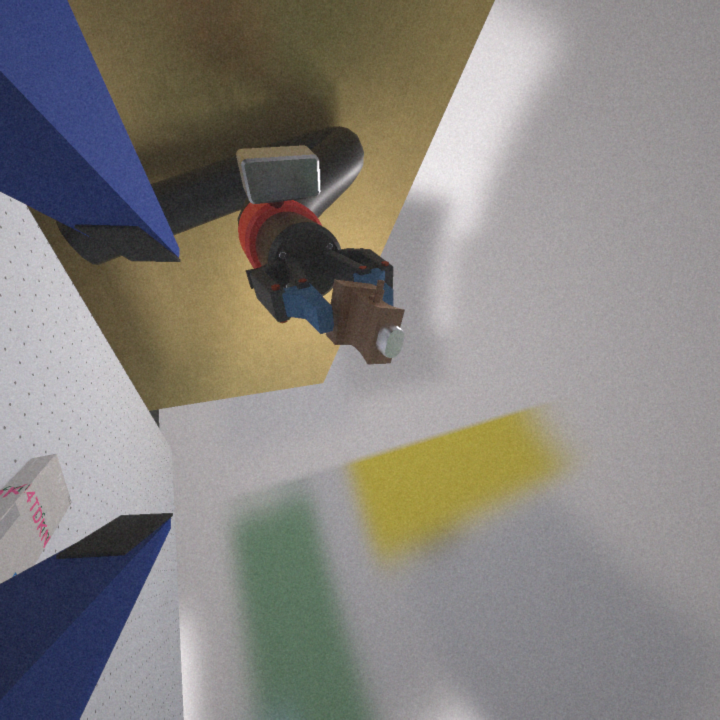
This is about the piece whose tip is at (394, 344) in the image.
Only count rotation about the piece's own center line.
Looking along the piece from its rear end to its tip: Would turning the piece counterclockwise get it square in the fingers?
No
